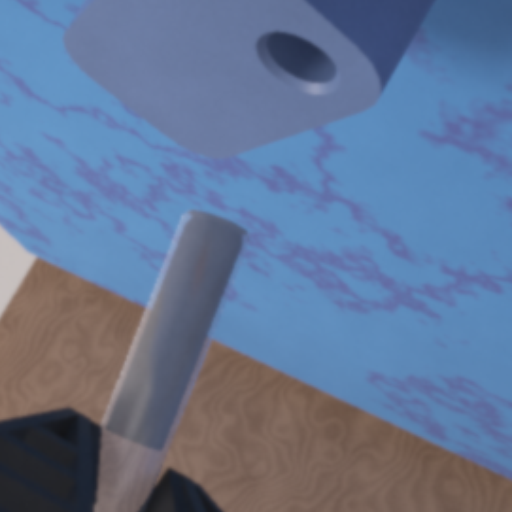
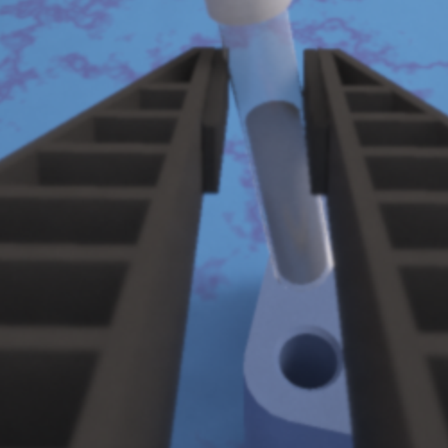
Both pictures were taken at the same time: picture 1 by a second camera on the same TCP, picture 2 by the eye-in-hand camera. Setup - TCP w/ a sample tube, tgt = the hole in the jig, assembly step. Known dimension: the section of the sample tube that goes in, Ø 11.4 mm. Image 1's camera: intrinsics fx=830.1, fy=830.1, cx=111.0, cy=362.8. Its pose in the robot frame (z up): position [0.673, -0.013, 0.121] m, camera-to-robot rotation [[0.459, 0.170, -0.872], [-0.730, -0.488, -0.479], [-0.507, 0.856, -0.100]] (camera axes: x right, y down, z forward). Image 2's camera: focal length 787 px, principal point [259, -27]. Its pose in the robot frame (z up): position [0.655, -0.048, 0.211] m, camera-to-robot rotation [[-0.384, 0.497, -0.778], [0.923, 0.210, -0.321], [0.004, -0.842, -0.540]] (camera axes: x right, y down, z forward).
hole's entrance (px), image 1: [297, 64]
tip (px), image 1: [218, 222]
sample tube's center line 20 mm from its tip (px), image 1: [172, 340]
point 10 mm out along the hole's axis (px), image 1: [267, 115]
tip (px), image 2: [303, 269]
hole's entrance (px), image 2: [308, 357]
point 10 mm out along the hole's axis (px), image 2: [310, 329]
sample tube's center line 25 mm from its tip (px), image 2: [283, 170]
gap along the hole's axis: 29.3 mm
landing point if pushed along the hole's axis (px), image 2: [298, 356]
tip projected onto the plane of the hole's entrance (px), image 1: [307, 71]
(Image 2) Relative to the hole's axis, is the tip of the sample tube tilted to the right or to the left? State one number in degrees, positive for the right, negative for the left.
10.4
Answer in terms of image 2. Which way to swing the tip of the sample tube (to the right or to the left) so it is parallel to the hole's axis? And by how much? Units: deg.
10.4° left
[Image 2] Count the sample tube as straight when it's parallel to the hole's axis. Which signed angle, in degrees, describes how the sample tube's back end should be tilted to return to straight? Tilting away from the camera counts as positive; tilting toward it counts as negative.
-4.2°
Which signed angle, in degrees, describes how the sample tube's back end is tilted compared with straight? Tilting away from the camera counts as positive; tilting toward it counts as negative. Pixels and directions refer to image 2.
+4.2°
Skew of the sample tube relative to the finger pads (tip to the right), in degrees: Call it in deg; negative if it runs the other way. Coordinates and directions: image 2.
10.0
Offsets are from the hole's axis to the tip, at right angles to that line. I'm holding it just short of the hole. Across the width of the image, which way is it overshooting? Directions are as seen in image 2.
To the left.
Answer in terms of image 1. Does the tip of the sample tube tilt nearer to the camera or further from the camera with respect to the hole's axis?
nearer
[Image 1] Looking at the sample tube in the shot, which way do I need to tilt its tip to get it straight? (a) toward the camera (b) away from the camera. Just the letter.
b
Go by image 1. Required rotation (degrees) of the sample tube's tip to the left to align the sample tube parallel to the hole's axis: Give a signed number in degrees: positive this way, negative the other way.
-9.2
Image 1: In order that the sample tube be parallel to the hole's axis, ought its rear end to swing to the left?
yes
